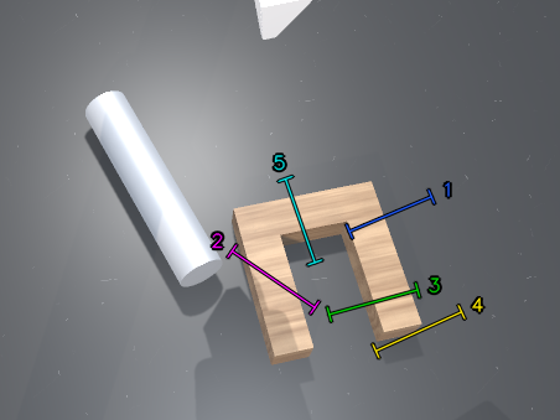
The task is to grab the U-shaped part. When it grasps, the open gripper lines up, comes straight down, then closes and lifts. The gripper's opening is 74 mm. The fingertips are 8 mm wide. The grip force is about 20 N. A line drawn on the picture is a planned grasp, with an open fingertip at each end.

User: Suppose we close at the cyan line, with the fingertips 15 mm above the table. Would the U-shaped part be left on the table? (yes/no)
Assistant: no
